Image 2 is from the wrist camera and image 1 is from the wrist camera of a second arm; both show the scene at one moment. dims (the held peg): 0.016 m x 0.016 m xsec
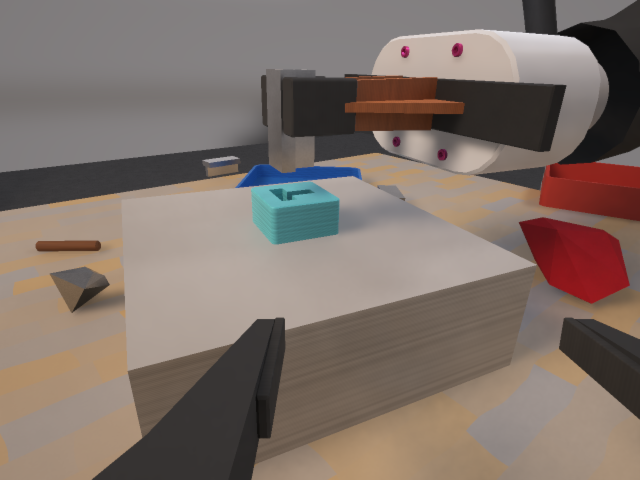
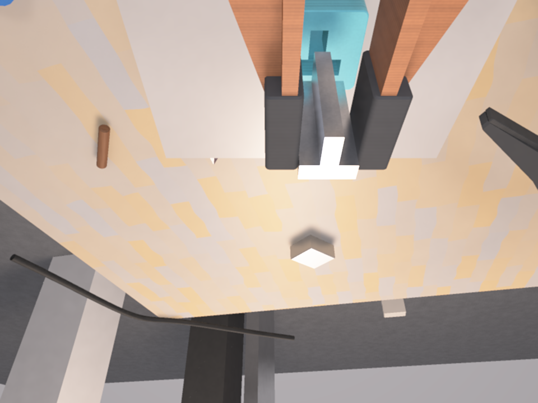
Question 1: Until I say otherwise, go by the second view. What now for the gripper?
It's lined up and straight, so slide it straight in.
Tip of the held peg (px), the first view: (293, 166)
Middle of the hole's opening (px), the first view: (294, 193)
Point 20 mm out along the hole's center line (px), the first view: (293, 145)
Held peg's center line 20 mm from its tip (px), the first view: (293, 116)
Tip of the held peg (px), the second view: (319, 74)
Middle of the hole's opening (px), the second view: (317, 54)
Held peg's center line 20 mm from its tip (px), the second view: (325, 116)
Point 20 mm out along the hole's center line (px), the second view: (321, 92)
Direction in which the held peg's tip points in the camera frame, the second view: [0.00, -0.81, 0.59]
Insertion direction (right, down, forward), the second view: [0.00, -0.81, 0.59]
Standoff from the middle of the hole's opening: 11.1 mm
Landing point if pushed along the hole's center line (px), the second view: (317, 54)
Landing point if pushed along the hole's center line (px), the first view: (294, 193)
